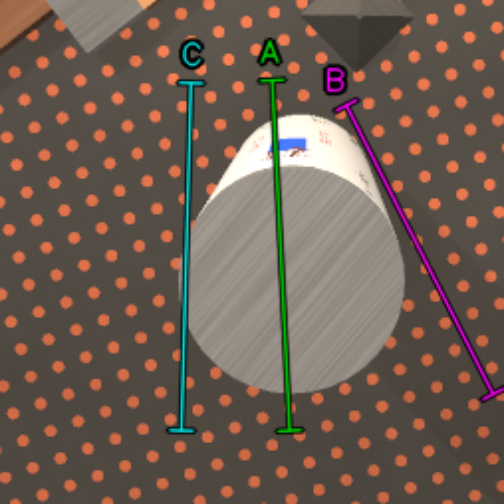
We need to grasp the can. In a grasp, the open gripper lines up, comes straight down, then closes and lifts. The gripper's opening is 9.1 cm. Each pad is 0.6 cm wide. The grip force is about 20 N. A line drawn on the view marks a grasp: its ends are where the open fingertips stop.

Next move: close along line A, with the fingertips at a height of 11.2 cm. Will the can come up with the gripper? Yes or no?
Yes
